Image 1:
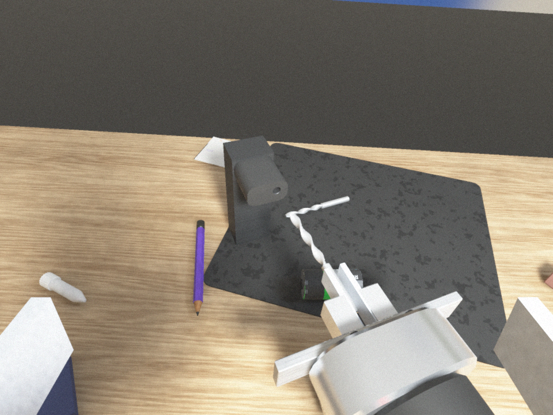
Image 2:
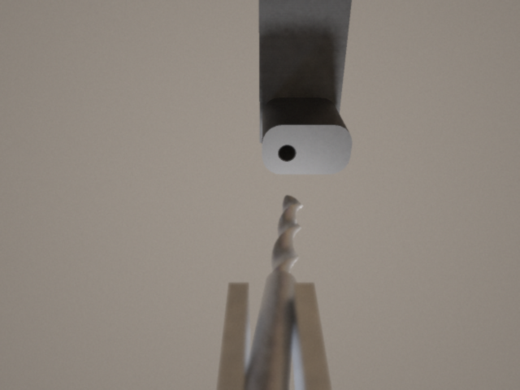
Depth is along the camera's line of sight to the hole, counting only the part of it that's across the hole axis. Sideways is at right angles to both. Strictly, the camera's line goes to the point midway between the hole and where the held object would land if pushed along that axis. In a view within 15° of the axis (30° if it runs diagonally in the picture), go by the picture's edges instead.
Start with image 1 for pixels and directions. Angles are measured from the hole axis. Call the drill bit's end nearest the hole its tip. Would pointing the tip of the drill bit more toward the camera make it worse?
Yes

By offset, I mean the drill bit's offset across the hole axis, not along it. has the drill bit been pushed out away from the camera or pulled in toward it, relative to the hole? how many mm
pulled in toward the camera, 2.3 mm

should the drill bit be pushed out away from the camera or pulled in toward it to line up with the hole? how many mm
pushed out away from the camera, 2.3 mm

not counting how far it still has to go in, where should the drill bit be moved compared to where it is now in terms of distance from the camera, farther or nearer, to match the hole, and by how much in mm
farther, 2.3 mm

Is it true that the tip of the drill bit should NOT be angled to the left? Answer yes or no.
yes

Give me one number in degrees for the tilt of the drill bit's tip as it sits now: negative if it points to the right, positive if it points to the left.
+2.2°

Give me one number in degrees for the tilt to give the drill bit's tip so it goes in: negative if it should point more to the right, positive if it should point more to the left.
-2.2°
